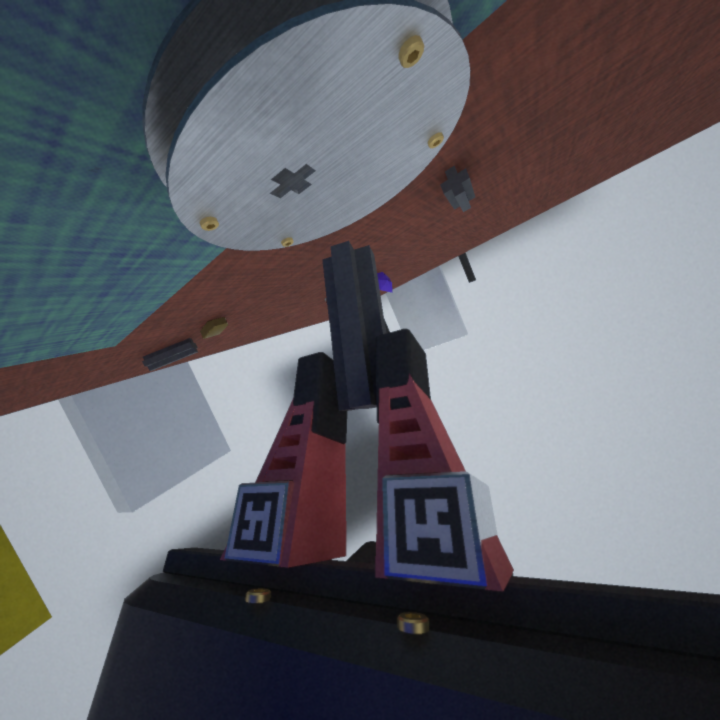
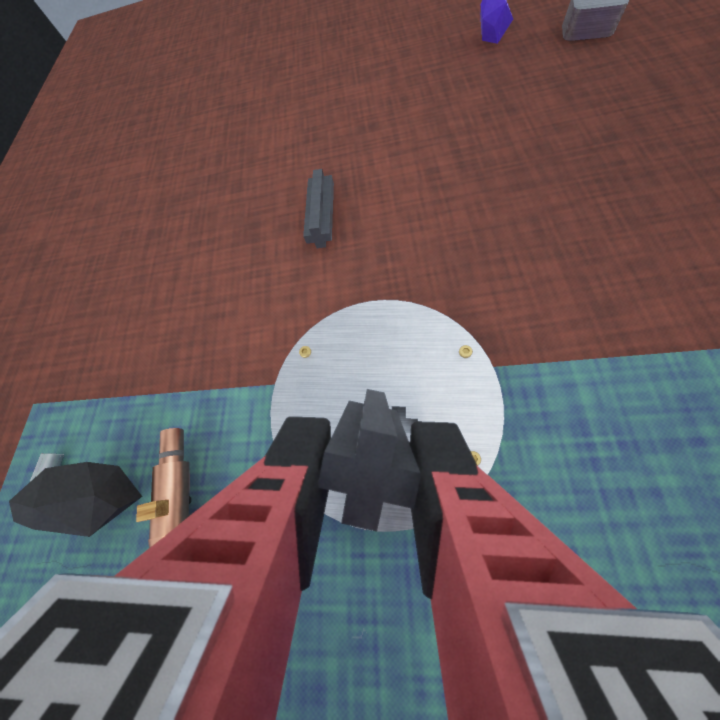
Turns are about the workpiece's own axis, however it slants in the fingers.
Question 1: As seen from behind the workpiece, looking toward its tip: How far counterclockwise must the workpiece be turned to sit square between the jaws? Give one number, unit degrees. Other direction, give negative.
10
